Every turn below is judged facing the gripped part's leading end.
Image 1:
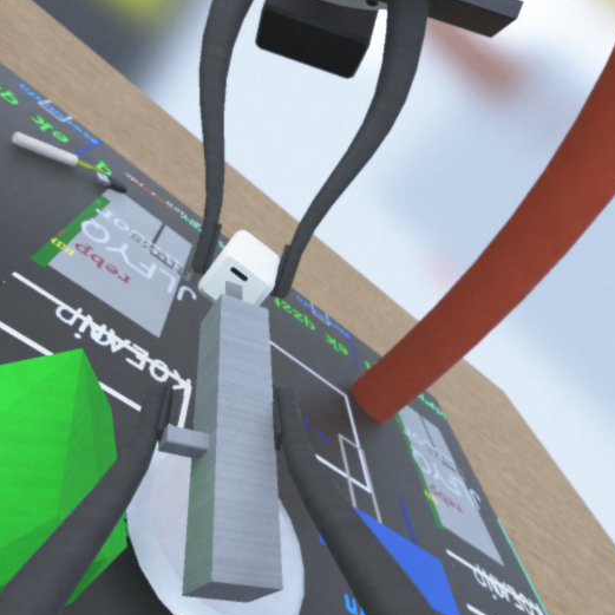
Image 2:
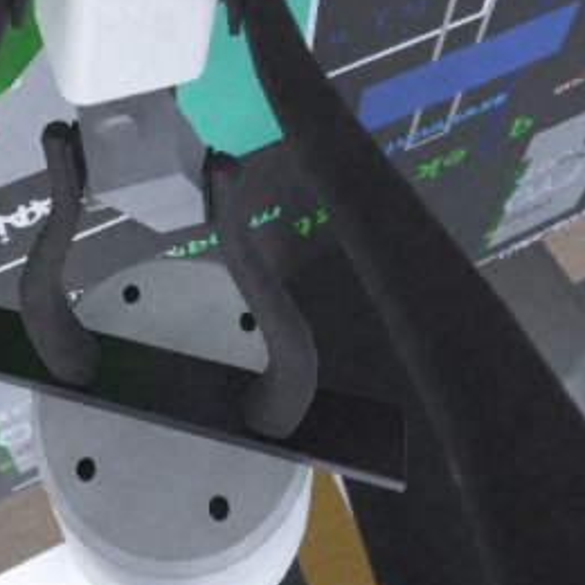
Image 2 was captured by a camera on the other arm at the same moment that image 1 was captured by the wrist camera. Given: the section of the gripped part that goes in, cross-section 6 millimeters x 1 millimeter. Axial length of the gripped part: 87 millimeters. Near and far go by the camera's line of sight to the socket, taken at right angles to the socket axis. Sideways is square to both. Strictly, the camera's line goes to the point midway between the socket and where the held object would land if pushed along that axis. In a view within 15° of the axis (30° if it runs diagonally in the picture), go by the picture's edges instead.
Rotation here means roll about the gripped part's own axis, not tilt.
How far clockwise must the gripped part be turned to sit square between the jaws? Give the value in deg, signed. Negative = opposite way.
24
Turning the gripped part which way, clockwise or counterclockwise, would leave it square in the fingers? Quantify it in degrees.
Clockwise, 24°
